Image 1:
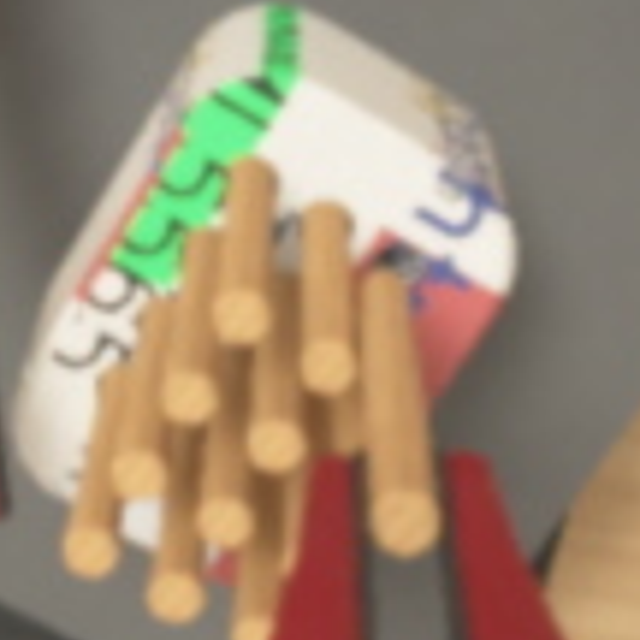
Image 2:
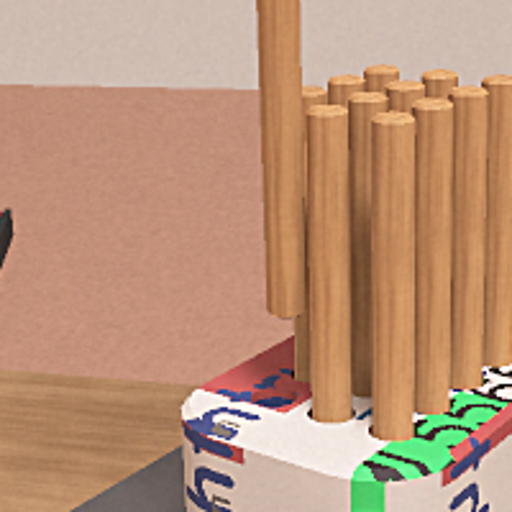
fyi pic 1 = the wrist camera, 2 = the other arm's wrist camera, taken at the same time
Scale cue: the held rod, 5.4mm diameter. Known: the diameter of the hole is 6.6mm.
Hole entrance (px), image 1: (398, 269)
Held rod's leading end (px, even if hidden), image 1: (383, 293)
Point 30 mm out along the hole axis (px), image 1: (409, 370)
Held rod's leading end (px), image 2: (286, 311)
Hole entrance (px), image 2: (274, 397)
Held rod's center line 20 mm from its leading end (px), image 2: (282, 172)
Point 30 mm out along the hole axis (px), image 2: (268, 190)
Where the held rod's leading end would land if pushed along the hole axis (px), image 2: (288, 403)
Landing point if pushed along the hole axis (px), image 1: (379, 251)

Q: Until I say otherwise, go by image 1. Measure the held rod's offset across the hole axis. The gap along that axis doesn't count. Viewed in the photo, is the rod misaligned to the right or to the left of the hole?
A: Left

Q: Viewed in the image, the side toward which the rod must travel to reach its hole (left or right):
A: Right

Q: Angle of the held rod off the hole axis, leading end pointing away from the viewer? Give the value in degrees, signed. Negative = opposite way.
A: 6

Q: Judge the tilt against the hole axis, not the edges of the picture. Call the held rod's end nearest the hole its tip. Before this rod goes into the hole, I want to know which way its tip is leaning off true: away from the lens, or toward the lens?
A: Away from the lens

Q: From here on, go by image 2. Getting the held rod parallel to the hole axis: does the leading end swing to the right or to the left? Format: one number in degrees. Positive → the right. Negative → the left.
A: 0
